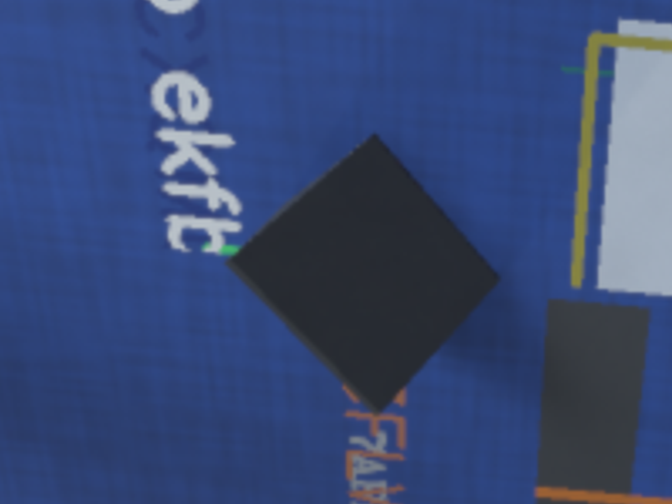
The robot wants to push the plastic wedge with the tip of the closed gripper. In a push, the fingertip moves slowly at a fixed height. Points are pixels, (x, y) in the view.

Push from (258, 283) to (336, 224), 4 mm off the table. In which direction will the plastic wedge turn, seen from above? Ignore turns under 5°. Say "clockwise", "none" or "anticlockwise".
clockwise

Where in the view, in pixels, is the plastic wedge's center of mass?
(368, 270)
